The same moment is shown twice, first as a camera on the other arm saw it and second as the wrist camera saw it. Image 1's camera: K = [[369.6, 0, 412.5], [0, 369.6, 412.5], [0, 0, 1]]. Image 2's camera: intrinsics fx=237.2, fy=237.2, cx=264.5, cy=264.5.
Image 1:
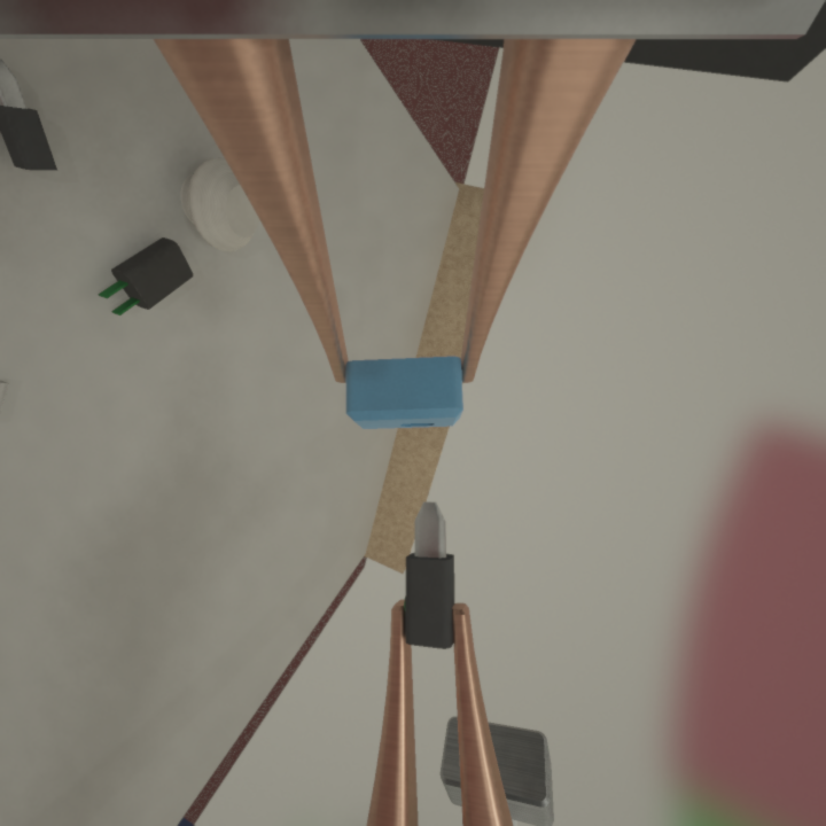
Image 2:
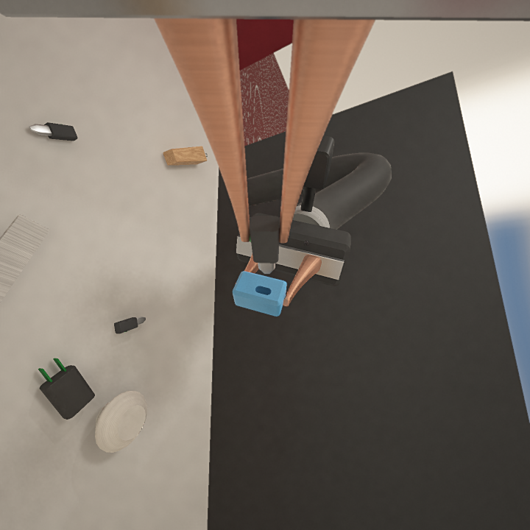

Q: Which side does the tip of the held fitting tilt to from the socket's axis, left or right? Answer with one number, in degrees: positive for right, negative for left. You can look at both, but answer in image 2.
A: 1
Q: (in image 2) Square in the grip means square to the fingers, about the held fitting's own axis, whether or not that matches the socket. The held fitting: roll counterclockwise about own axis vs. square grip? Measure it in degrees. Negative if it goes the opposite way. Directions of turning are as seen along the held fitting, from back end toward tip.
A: -2
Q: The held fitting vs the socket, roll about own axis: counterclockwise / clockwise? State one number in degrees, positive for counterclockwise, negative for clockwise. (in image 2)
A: 13
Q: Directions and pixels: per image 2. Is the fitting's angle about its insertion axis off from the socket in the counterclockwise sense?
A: Yes.
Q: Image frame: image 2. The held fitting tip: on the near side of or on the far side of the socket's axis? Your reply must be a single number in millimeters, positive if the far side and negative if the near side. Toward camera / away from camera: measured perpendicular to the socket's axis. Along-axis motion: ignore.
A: -2.5
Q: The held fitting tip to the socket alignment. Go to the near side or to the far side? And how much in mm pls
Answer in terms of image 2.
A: Far side, 2.5 mm
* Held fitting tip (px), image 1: (430, 502)
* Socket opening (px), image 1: (417, 424)
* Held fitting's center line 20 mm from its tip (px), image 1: (430, 569)
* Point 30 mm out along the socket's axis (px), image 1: (420, 521)
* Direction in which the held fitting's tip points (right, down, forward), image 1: [0.00, -0.98, 0.19]
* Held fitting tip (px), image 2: (267, 272)
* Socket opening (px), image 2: (263, 290)
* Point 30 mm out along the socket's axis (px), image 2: (262, 263)
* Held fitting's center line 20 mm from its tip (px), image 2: (265, 250)
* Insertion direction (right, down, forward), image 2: [0.01, 0.61, 0.79]
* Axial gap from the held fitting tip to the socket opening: 24.4 mm
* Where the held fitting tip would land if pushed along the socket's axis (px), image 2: (267, 293)
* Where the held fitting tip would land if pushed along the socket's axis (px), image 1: (427, 425)
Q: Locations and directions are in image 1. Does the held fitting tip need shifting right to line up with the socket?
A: No
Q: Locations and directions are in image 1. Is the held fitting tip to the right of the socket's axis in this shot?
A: Yes
